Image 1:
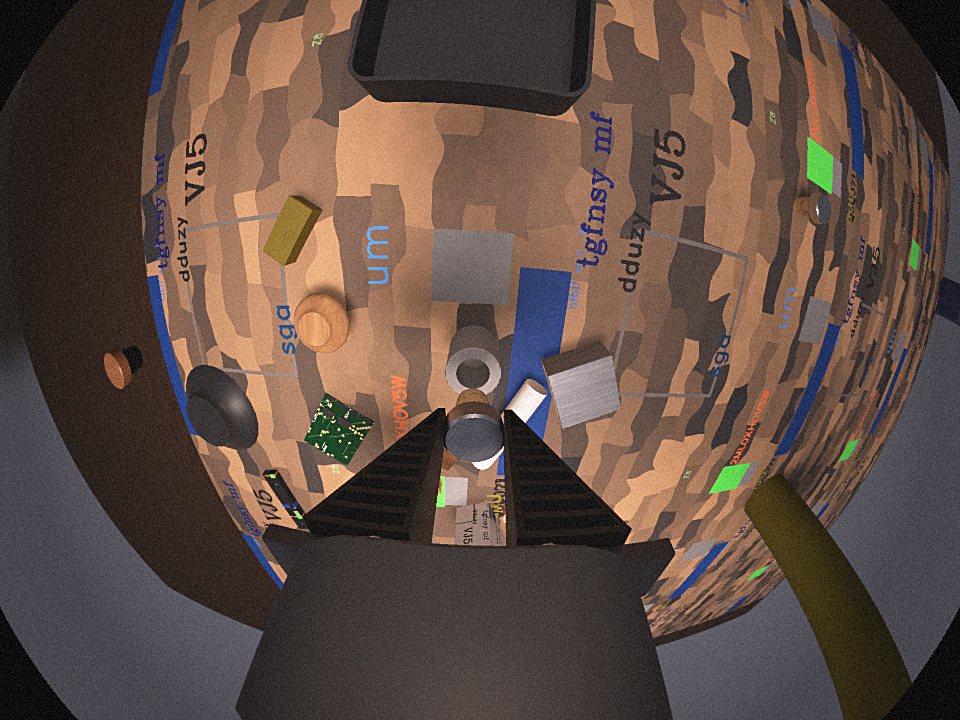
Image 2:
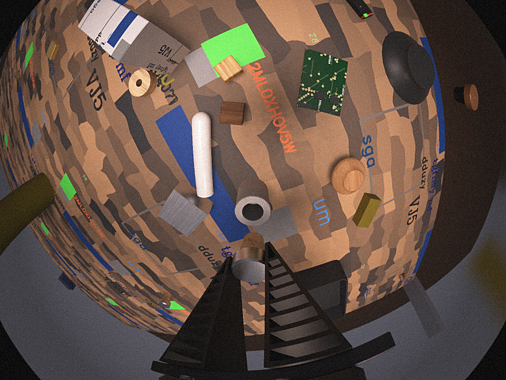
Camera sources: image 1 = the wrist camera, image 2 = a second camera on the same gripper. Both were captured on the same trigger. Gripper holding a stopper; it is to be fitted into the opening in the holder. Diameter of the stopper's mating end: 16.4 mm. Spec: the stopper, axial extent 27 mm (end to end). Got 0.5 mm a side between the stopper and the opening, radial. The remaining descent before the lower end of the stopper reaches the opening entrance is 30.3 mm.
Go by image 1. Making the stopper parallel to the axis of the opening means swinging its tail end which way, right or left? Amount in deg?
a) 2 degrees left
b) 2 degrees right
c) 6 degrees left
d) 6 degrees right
a
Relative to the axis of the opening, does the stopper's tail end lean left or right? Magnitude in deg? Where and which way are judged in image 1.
2 degrees right
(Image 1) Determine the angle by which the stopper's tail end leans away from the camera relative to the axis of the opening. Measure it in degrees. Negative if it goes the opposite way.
0
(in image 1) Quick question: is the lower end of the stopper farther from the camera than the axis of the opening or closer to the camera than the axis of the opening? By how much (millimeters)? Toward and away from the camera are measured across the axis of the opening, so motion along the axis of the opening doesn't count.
2.1 mm closer
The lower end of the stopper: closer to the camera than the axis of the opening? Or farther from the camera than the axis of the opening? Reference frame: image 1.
Closer
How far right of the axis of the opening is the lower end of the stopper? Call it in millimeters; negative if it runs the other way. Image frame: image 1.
-0.1
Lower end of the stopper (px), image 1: [472, 401]
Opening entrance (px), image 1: [472, 374]
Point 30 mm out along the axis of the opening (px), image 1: [472, 405]
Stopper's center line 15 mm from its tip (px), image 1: [473, 421]
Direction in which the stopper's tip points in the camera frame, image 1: [-0.05, -0.42, 0.91]
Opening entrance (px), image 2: [252, 212]
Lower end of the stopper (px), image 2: [253, 239]
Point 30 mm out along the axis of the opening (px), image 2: [252, 237]
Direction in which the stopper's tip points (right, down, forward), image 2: [0.05, -0.46, 0.89]
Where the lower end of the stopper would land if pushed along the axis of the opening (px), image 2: [253, 214]
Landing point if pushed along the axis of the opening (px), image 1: [472, 370]
